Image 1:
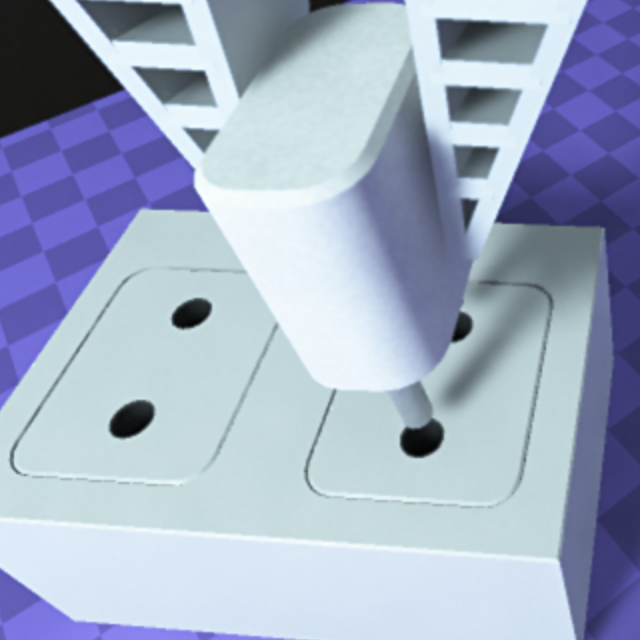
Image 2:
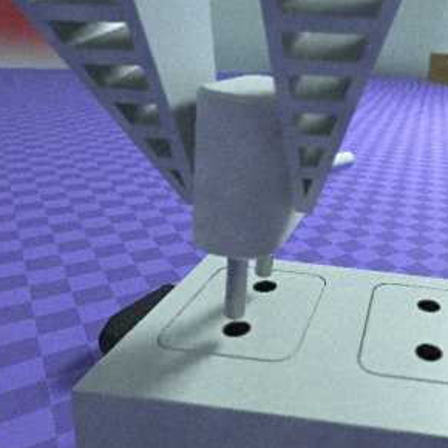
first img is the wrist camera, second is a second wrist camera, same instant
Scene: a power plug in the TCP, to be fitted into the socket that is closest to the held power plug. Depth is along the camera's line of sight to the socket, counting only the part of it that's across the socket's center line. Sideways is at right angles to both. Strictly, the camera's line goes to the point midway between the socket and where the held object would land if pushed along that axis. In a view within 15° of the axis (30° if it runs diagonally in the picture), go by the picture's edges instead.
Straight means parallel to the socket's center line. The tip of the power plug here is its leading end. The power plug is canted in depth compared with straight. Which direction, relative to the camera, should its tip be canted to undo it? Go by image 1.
Away from the camera
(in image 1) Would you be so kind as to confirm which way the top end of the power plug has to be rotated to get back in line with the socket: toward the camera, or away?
Toward
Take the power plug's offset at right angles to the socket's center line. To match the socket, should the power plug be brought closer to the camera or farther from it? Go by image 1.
Closer
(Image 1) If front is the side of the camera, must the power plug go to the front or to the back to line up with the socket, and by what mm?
To the front, 0.9 mm.
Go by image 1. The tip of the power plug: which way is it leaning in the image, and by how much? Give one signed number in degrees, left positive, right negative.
-3°
